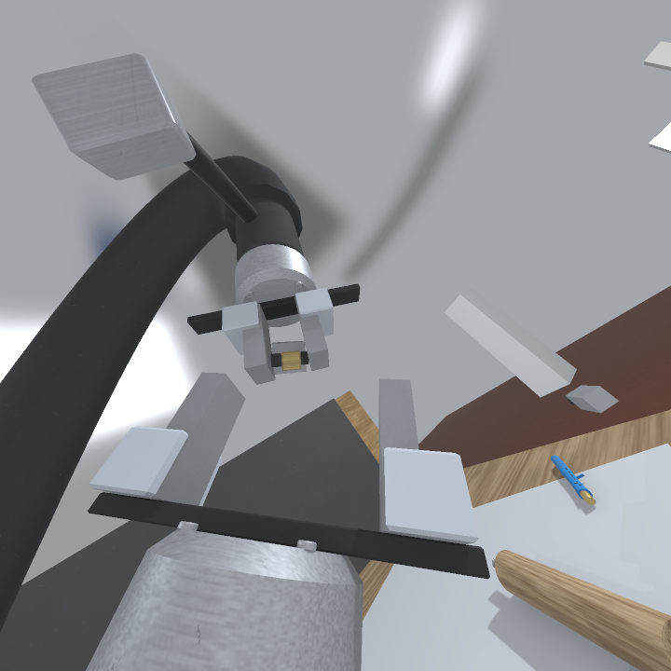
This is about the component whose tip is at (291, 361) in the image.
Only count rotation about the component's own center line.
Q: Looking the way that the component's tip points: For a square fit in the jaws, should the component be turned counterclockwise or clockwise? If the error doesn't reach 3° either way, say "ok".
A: Clockwise
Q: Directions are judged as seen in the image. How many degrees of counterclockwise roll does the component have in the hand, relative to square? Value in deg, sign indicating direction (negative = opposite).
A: -10
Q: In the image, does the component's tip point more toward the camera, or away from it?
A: Toward
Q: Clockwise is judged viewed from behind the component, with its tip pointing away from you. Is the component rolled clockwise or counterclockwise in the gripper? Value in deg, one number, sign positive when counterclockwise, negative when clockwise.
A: +10
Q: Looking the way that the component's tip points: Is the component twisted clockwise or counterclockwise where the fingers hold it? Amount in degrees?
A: 10° counterclockwise
